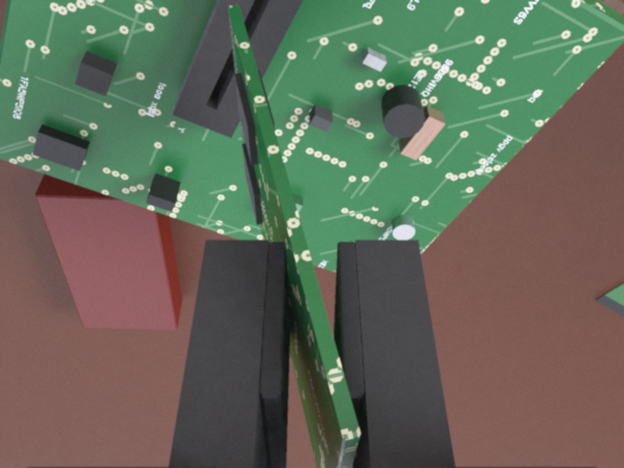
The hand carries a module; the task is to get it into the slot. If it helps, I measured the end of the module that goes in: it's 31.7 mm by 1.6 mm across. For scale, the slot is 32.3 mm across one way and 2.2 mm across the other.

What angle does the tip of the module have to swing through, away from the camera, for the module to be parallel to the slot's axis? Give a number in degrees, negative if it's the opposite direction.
+5
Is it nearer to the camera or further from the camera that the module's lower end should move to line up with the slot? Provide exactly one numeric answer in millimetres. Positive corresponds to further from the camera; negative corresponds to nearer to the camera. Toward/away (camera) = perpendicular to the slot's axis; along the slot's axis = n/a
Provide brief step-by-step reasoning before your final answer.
Tip at (241, 89), slot at (244, 36)
Gap along the axis ≈ 8.2 mm
Pushed straight in, it lands at (245, 63)
Its miss has a component of 26.5 px further from the camera
Scale that way ≈ 5.21 px/mm
Offset = 26.5 / 5.21 = 5.1 mm
Final answer: -5.1
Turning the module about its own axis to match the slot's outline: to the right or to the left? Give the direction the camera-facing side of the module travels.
right
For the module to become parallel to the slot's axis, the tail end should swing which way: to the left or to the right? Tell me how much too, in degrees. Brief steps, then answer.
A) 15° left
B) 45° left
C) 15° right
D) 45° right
Tip at (241, 89)
50 mm back along its center line: (310, 361)
If it were straight, that would be at (205, 343)
The difference has a component of 109.8 px to the right
At about 8.68 px/mm, that's 109.8 / 8.68 = 12.6 mm
Its tail end leans asin(12.6 / 50) = 15° that way, so its tip points to the left
Final answer: A
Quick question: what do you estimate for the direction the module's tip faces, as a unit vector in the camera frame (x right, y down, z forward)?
[-0.23, -0.79, 0.57]
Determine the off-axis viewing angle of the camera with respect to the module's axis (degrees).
41°
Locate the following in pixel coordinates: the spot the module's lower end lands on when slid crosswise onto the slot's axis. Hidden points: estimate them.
(241, 61)
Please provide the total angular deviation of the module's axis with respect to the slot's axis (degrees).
15°
